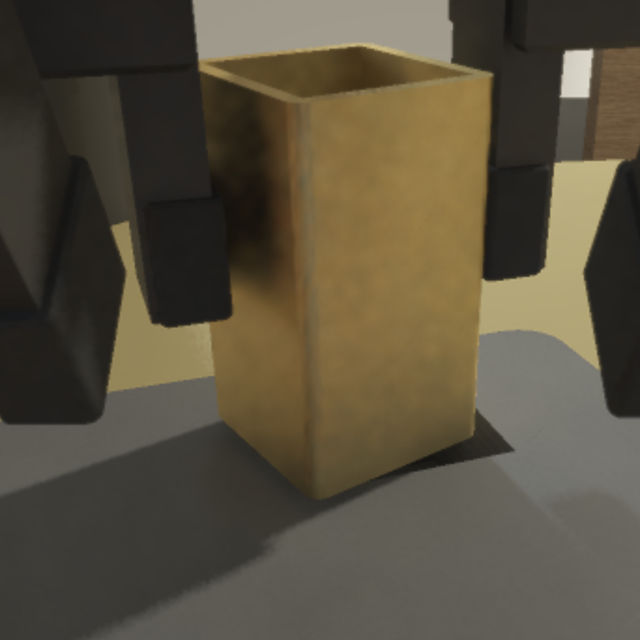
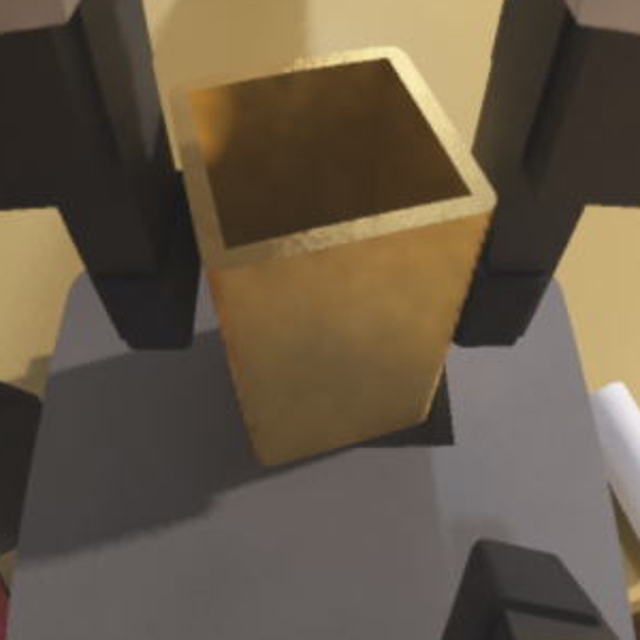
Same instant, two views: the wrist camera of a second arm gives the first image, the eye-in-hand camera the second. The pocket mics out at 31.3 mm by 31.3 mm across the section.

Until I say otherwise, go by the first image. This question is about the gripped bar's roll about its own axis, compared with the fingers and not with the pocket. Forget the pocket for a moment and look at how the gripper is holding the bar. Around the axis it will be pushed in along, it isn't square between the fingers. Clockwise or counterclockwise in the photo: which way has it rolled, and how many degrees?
counterclockwise, 16 degrees
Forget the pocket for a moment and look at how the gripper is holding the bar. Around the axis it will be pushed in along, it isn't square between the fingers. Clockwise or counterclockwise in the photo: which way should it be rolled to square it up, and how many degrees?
clockwise, 16 degrees
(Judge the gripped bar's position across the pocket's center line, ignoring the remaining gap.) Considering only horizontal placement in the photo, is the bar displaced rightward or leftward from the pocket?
It's displaced leftward.
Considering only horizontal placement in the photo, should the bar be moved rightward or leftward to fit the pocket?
It should be moved rightward.
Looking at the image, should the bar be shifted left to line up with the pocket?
No
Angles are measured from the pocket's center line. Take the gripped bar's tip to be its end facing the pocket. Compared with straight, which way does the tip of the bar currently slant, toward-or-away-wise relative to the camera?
Away from the camera
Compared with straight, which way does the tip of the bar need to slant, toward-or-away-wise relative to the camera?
Toward the camera
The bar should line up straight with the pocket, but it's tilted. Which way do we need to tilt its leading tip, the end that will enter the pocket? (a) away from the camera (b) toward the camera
b
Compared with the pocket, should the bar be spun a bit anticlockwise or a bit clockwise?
clockwise
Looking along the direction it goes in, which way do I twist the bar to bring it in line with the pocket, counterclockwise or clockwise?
Twist it 16° clockwise.
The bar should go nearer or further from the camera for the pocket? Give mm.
Further, 3.4 mm.
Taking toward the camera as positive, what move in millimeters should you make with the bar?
-3.4 mm
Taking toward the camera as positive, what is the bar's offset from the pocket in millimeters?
3.4 mm
